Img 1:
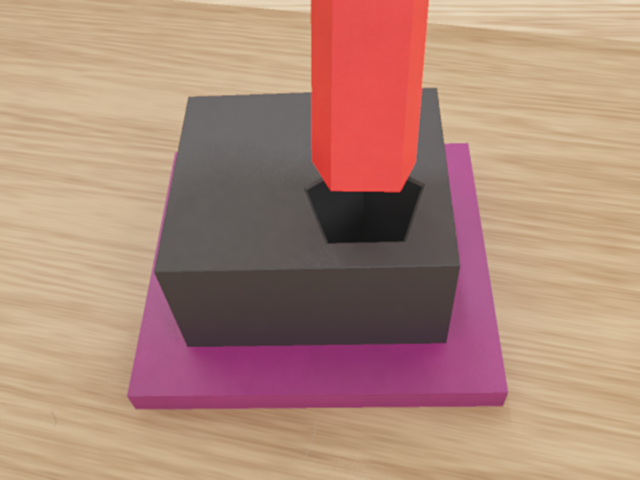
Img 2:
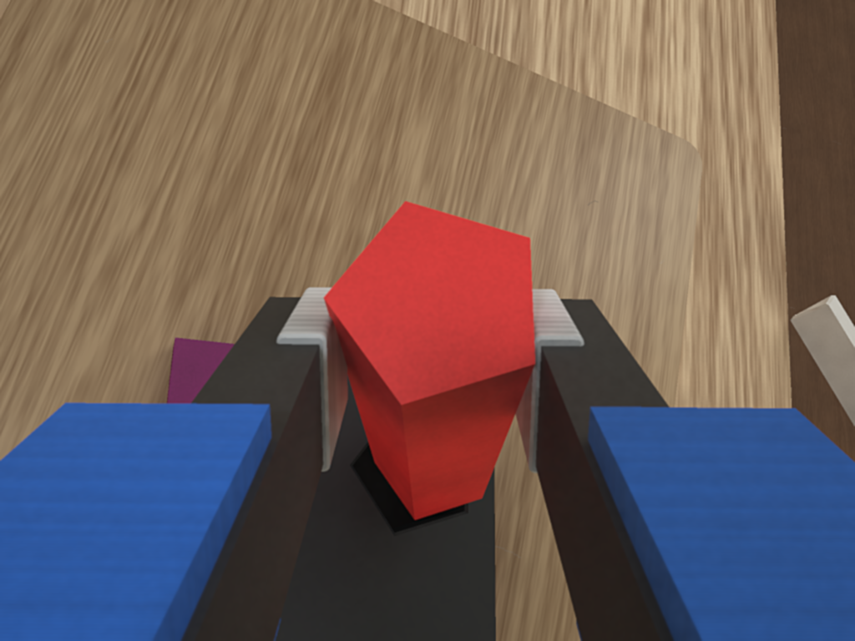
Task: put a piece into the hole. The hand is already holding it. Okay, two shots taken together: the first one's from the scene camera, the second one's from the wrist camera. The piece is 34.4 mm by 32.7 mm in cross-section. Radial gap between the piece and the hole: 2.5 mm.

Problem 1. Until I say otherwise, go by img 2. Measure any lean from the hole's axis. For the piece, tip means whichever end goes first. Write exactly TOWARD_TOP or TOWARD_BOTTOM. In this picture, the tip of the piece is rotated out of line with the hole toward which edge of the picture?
TOWARD_BOTTOM

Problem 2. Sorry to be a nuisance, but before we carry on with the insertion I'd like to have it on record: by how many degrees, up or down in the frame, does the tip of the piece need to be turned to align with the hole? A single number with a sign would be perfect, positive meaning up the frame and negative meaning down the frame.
+10°

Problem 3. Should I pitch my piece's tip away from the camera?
No.

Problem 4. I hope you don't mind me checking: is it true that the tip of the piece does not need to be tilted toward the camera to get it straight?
No

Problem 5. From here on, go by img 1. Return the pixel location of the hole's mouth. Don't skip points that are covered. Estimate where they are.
(364, 200)

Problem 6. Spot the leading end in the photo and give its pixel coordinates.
(364, 169)

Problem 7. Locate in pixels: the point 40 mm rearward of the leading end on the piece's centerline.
(368, 46)

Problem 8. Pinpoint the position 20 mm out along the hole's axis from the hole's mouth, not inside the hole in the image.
(363, 160)

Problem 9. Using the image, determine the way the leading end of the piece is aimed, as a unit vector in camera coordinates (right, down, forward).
[0.00, 0.84, 0.55]

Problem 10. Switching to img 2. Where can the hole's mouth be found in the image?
(416, 469)

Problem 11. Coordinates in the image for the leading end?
(433, 462)

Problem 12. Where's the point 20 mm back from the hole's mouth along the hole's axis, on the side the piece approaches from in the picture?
(438, 461)

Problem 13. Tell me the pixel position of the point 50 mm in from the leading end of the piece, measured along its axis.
(435, 424)

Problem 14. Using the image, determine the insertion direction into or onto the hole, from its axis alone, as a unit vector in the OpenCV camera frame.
[-0.34, 0.28, 0.90]

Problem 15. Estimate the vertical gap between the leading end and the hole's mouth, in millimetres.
16.0 mm

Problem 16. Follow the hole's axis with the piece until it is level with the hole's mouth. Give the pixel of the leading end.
(416, 469)

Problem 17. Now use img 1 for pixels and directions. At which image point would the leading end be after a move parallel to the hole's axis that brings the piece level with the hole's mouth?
(364, 201)

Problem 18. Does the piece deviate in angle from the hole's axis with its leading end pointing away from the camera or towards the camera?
Towards

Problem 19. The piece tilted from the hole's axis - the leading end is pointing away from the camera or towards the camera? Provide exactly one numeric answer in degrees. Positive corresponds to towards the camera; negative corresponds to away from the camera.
20
